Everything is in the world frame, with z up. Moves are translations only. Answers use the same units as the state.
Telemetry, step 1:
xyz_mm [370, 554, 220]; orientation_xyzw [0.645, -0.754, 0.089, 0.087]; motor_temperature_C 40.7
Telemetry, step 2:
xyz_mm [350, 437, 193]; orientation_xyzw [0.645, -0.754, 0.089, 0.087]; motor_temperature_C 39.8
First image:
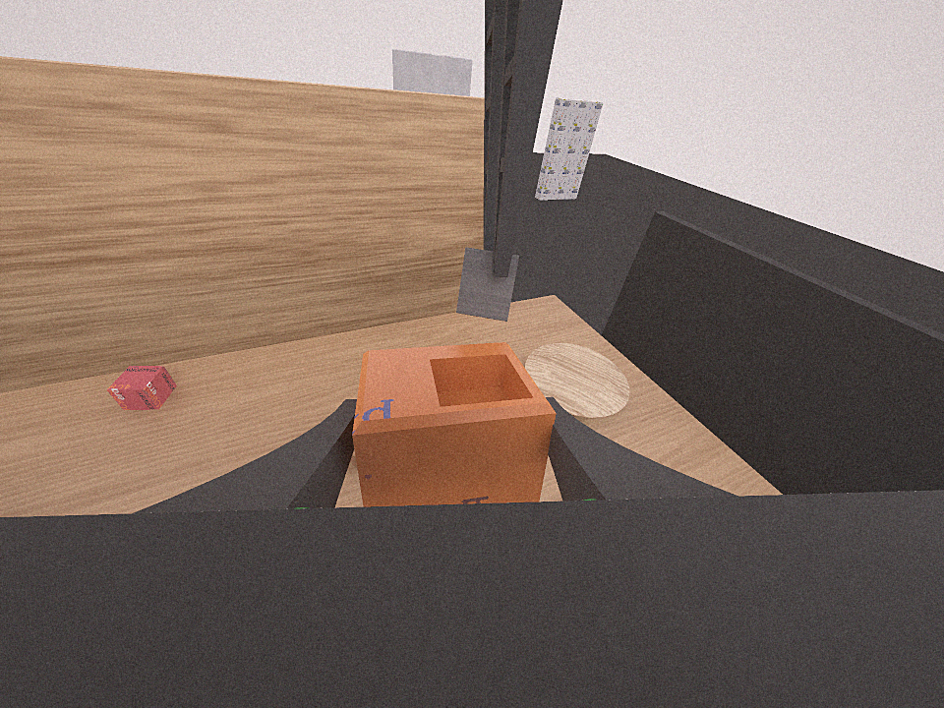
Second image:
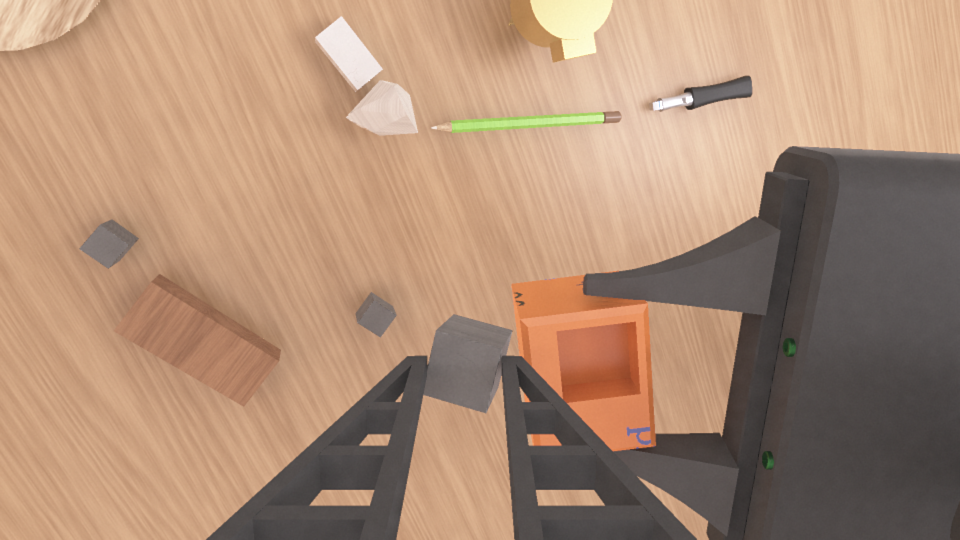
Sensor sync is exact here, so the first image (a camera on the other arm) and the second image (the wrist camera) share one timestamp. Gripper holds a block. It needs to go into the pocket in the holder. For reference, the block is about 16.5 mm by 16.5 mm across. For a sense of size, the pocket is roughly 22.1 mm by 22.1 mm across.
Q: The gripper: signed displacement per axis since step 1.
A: [-20, -117, -27]
